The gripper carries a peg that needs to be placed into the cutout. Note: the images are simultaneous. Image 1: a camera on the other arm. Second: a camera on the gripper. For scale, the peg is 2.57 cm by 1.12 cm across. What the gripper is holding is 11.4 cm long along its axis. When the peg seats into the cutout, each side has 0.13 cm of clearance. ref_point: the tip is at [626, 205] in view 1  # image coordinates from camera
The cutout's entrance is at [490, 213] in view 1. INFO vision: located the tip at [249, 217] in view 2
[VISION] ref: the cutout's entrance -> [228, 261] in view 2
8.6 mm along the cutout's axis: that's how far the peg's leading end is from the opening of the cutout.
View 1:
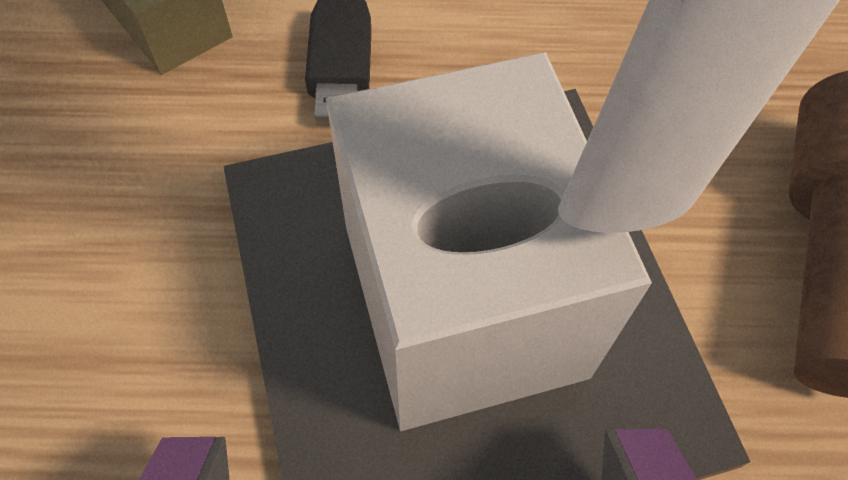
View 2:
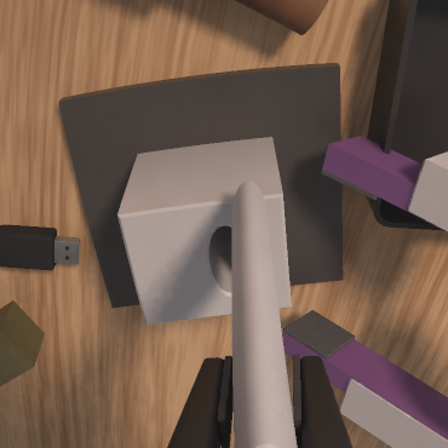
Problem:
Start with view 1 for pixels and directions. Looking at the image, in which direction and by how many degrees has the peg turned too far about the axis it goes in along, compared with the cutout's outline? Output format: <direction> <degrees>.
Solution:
clockwise 3

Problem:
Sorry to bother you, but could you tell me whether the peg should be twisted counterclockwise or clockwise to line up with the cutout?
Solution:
Counterclockwise

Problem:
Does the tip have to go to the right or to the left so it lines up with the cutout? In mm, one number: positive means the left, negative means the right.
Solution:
22.7

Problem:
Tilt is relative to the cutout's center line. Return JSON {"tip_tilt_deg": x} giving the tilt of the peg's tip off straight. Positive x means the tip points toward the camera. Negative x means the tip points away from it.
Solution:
{"tip_tilt_deg": 3}

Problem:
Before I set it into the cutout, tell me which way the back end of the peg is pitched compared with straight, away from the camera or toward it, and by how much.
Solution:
Away from the camera by 3°

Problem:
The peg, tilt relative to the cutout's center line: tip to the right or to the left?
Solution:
left

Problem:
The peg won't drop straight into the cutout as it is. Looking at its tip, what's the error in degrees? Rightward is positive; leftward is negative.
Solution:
-3°
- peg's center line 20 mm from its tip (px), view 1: [666, 135]
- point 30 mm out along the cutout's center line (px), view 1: [507, 115]
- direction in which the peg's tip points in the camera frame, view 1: [-0.09, 0.50, 0.86]
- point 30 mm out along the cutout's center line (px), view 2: [230, 313]
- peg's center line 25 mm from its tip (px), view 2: [251, 252]
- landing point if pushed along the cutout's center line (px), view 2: [248, 205]
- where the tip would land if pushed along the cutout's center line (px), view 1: [615, 229]

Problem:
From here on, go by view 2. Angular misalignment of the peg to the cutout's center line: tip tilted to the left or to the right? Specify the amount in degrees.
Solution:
1° right
